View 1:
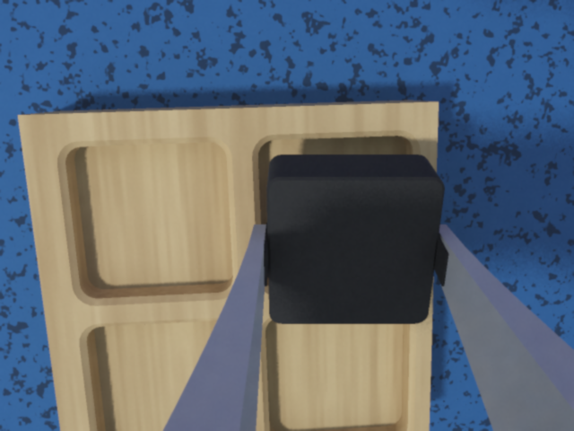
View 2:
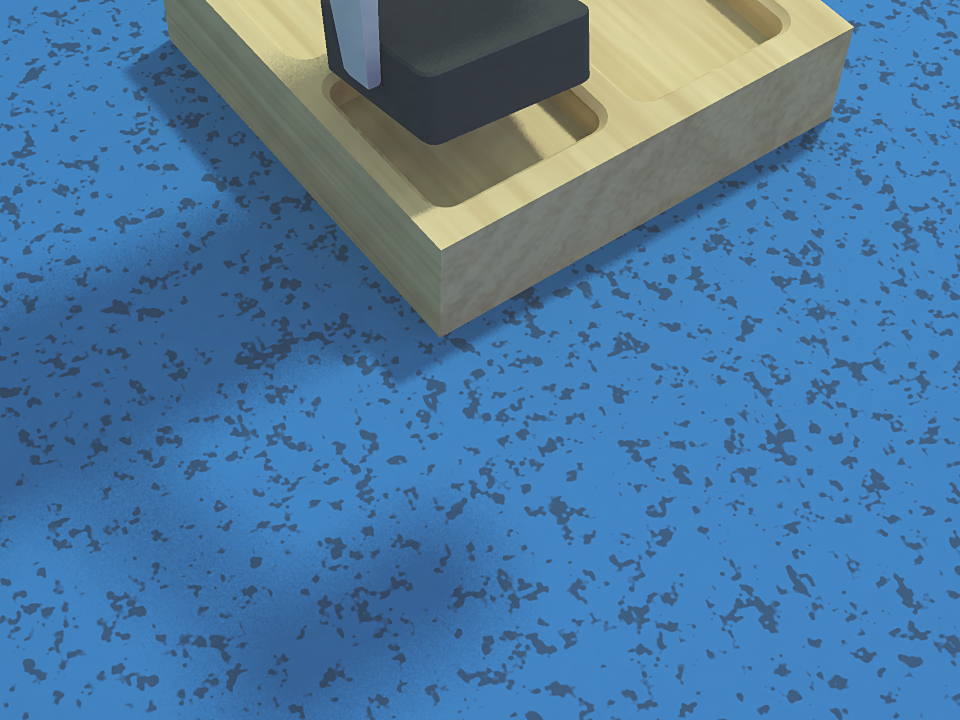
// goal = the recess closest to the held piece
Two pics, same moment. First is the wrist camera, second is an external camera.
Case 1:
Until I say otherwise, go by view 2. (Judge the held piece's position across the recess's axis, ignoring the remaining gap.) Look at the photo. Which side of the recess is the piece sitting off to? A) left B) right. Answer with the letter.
A
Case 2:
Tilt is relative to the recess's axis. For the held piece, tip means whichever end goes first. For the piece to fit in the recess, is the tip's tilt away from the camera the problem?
No
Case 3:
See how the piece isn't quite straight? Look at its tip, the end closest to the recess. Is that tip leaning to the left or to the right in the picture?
Right
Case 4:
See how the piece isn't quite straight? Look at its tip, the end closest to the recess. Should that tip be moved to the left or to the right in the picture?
Left
